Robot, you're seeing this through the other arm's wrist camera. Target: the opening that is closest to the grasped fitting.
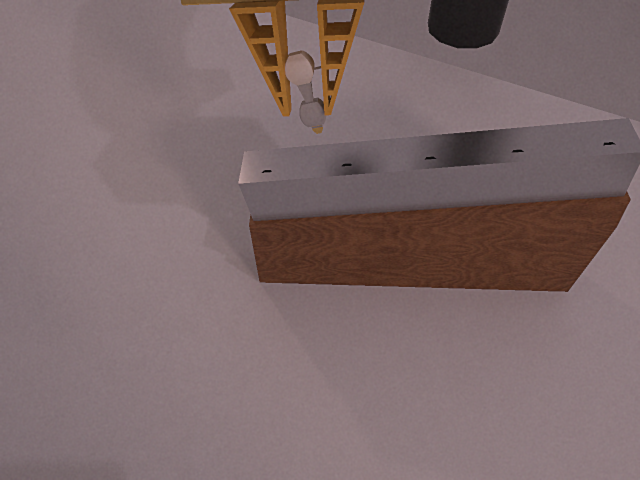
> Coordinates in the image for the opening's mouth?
[346, 164]
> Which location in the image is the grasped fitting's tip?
[319, 133]
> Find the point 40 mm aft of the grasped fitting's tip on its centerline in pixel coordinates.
[295, 53]
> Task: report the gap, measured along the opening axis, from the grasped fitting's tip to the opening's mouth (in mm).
21.2 mm
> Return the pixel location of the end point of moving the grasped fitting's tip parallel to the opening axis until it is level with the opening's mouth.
[325, 163]
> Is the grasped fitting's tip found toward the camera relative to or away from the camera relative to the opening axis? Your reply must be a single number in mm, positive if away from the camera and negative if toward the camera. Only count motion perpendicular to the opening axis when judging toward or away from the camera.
3.5
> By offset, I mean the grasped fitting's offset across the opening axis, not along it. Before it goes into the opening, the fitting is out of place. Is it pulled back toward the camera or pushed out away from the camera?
Pushed out
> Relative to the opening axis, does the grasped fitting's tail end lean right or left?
Left
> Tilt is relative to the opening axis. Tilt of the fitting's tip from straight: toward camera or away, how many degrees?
Toward, 13.9°
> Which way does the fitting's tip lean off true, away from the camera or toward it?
Toward
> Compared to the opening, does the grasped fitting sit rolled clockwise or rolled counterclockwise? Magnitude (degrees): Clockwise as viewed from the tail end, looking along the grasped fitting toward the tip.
Hard to tell from this view: somewhere between 24.0° clockwise and 8.0° counterclockwise. I'd look again from closer, or from another side.
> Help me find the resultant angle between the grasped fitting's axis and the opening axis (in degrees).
14.9°
